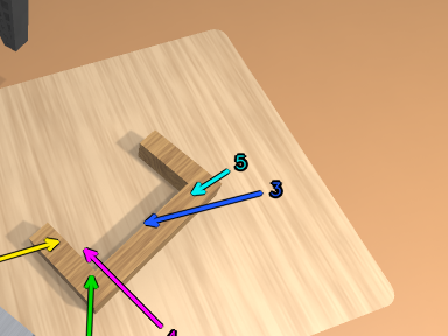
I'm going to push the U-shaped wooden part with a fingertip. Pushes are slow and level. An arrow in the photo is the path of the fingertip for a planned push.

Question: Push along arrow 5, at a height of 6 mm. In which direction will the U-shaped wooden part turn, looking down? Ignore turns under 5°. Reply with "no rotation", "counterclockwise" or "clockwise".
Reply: no rotation
